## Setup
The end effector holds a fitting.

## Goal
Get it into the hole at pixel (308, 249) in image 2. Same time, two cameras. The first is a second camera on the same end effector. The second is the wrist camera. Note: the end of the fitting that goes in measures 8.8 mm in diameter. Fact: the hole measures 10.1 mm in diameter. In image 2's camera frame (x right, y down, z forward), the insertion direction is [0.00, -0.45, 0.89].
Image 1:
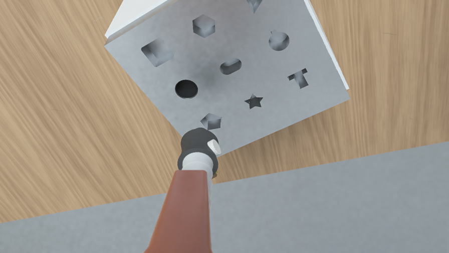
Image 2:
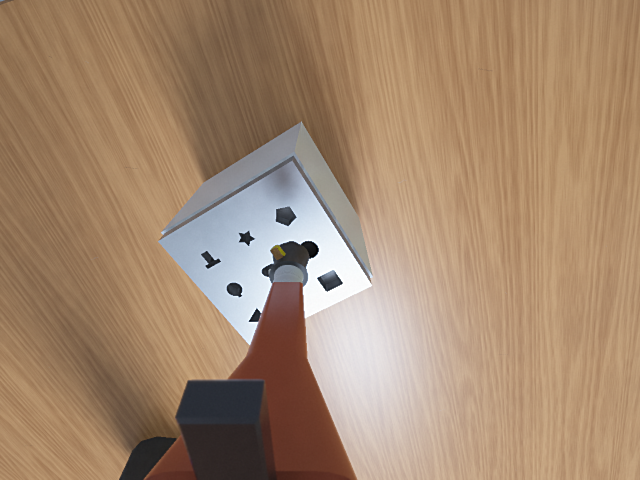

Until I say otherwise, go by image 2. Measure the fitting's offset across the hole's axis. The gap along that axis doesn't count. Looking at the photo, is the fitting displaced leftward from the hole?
Yes
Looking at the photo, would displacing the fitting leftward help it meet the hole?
No
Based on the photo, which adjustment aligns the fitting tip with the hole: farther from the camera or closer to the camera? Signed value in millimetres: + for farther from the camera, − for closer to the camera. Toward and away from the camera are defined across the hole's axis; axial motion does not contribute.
10.6
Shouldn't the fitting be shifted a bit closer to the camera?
No
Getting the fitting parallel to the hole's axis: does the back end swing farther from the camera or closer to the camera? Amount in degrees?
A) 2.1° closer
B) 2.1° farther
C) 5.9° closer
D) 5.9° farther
C
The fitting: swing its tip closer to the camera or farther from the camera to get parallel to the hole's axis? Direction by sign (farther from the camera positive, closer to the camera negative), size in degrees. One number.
5.9
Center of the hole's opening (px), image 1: [186, 89]
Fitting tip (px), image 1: [200, 134]
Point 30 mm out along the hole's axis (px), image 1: [180, 130]
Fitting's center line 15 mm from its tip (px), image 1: [198, 154]
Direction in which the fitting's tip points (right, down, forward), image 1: [0.00, -0.54, 0.84]
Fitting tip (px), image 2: [291, 247]
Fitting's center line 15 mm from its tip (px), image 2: [289, 267]
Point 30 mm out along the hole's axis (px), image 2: [307, 281]
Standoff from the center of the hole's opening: 19.1 mm
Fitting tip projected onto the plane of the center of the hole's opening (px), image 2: [294, 230]
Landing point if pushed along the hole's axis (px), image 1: [202, 109]
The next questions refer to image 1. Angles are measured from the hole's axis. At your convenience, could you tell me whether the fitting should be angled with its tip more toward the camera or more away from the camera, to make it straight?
Toward
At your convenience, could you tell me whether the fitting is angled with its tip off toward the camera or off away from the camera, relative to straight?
Away
